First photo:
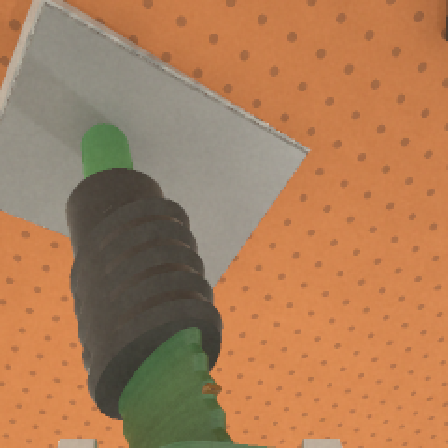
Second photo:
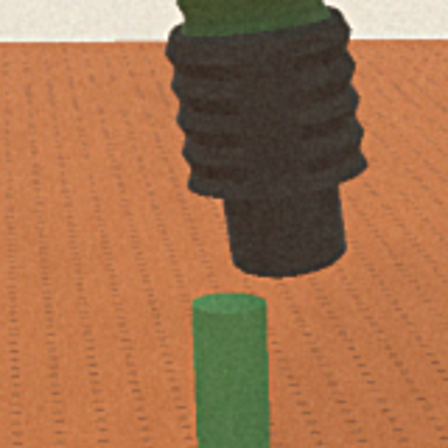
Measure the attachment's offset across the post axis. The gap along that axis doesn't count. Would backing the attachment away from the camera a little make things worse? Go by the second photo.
Yes
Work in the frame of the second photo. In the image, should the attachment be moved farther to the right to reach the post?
No
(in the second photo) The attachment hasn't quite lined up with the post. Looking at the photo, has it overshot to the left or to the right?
It has overshot to the right.
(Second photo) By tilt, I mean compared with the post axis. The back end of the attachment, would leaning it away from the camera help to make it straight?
Yes
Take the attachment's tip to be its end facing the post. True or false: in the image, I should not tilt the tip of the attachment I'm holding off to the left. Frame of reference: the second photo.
False
